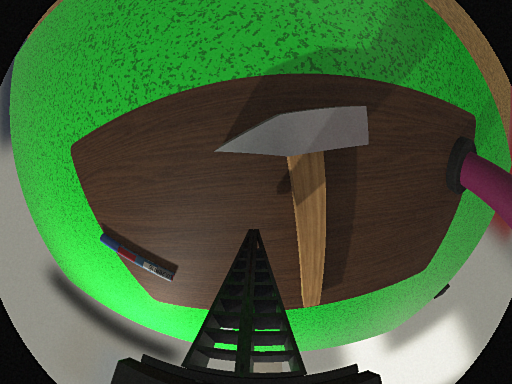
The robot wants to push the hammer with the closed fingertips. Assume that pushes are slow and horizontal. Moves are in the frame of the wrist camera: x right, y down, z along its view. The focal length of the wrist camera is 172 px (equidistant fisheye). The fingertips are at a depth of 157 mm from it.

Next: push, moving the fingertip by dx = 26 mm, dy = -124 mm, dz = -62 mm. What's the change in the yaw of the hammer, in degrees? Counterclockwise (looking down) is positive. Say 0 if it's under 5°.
-56

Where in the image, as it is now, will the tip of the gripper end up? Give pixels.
(291, 66)

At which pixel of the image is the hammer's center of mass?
(308, 150)
